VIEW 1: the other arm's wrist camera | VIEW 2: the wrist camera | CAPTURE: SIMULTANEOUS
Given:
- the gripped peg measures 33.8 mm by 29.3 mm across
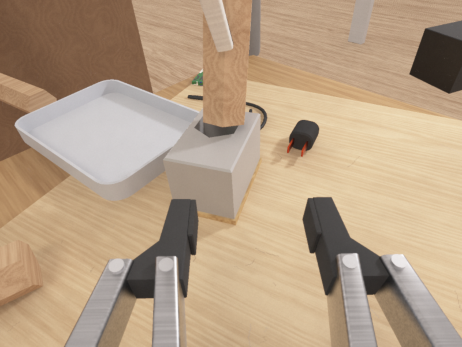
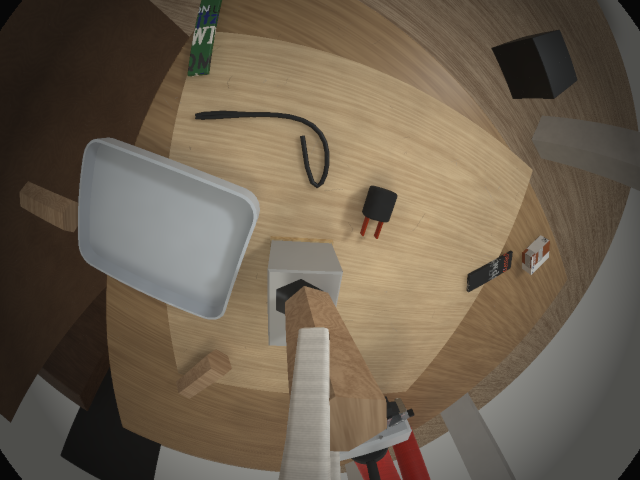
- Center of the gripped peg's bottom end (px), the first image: (224, 119)
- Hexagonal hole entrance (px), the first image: (217, 124)
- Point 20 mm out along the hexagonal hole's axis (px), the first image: (215, 100)
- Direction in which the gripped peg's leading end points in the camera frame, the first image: [-0.04, 0.89, 0.45]
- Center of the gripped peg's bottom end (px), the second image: (309, 308)
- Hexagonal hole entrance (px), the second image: (299, 300)
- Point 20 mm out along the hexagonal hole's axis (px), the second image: (300, 320)
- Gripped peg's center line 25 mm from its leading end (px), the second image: (313, 326)
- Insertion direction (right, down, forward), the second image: [-0.12, -0.40, 0.91]
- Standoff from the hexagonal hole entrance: 5.9 mm
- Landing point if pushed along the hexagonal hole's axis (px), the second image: (308, 303)
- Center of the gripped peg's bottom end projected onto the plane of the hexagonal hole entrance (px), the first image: (225, 126)

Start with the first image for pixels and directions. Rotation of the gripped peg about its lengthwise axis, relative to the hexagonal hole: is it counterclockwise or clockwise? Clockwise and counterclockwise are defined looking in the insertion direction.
Counterclockwise

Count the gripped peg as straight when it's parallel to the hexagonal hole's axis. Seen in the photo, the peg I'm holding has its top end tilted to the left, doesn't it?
No

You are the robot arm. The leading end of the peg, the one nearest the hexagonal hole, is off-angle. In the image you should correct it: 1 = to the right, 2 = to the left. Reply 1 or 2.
1

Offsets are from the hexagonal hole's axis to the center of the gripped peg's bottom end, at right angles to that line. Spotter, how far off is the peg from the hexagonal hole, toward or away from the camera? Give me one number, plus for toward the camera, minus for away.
+4.4 mm

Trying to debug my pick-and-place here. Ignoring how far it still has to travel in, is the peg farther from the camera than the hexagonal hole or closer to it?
Closer

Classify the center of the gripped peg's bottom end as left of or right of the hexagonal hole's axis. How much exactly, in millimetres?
Right, 5.2 mm

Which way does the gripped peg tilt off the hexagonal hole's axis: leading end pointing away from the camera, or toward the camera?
Toward
